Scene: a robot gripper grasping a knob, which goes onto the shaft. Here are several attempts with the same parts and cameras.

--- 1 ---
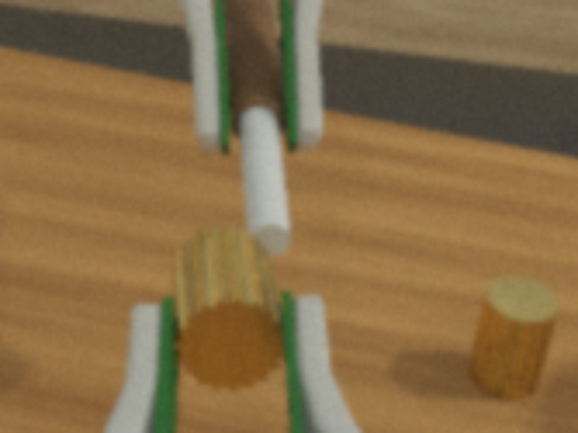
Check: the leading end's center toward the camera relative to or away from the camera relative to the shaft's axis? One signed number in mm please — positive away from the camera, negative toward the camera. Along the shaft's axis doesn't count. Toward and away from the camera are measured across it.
1
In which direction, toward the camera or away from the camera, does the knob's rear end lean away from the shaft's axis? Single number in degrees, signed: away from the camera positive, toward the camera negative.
-10
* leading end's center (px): (222, 269)
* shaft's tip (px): (269, 240)
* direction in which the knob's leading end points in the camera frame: [-0.17, -0.53, 0.83]

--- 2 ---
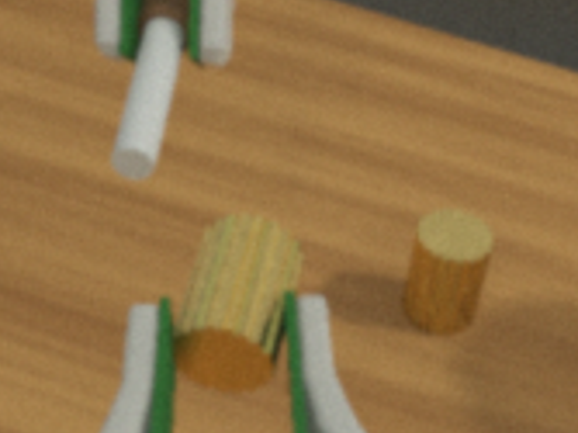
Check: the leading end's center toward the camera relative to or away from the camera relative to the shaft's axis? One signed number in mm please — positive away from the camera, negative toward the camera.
1
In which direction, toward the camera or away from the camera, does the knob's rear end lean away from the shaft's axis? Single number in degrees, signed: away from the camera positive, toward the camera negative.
3
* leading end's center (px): (253, 249)
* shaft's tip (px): (132, 164)
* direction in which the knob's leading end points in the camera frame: [0.14, -0.76, 0.63]

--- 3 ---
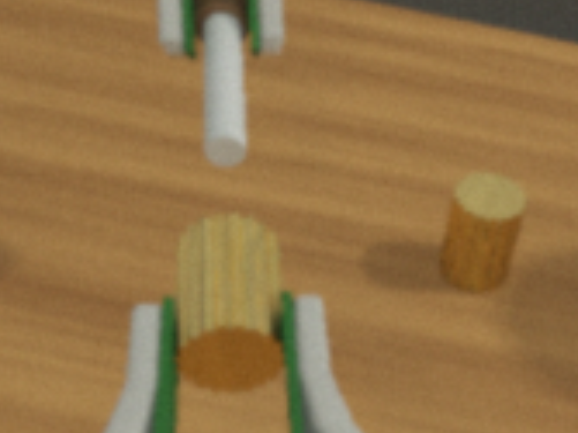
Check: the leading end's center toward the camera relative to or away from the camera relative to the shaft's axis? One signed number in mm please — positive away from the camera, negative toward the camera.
0
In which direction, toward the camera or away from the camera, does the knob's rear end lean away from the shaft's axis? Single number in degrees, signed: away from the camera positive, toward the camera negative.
0
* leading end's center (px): (228, 249)
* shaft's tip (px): (225, 151)
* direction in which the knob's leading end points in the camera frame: [-0.10, -0.76, 0.64]

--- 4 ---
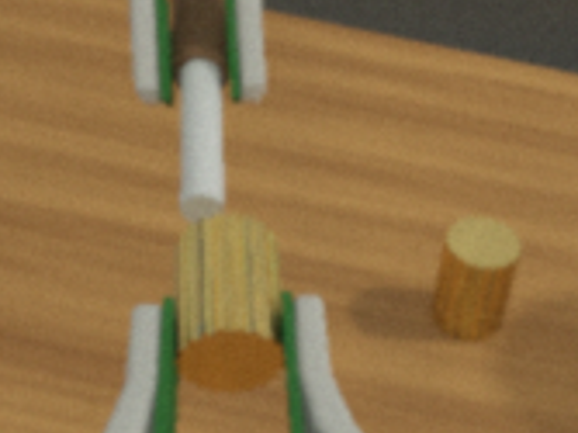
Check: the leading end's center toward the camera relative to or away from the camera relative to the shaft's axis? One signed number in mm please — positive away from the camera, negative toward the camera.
0
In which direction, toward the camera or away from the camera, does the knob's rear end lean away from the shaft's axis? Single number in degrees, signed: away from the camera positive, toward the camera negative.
2
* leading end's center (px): (227, 247)
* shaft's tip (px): (202, 209)
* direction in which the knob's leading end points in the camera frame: [-0.11, -0.78, 0.61]

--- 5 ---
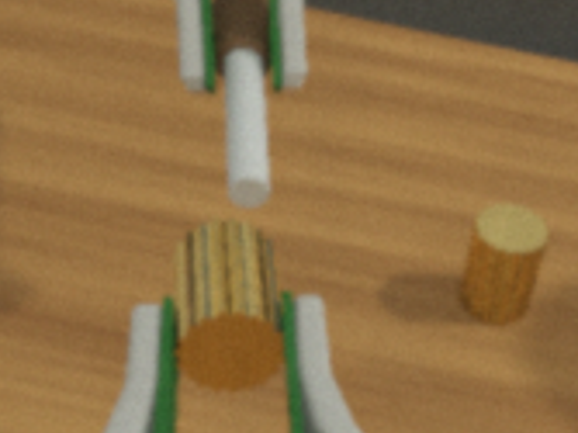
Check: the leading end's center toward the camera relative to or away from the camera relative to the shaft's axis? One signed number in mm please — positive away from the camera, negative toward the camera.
0
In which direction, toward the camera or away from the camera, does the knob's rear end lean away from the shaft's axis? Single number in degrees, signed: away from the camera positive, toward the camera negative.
-9
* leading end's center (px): (225, 259)
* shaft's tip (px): (248, 192)
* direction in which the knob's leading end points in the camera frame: [-0.14, -0.65, 0.75]

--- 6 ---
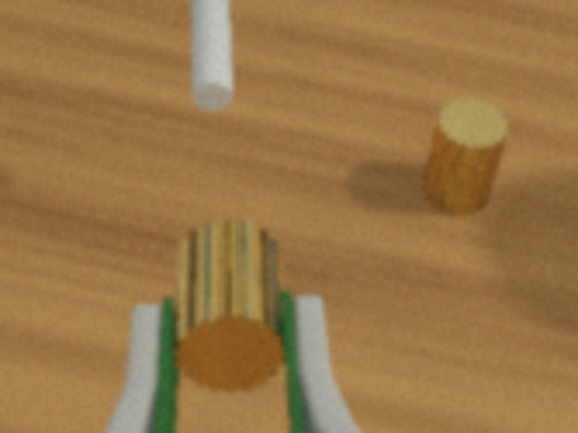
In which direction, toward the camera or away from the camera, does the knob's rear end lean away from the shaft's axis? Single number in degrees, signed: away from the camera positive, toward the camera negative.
-14
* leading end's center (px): (229, 257)
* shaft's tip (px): (212, 97)
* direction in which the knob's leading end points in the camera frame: [-0.10, -0.67, 0.73]

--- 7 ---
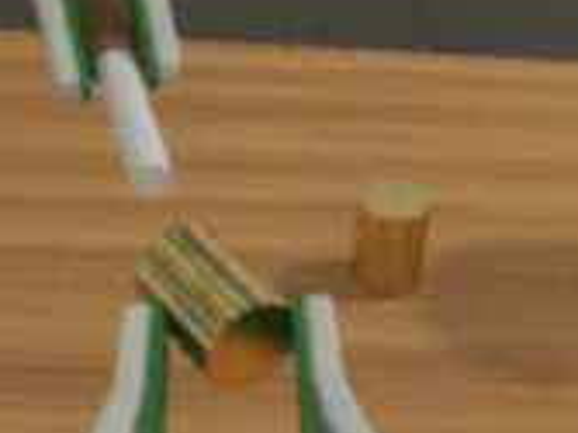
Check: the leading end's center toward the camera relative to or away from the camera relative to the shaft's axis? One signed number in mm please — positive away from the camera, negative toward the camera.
2
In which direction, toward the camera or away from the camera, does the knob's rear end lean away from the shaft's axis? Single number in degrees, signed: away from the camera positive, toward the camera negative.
-2
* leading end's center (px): (179, 268)
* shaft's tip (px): (152, 180)
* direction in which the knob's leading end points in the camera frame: [-0.59, -0.54, 0.60]
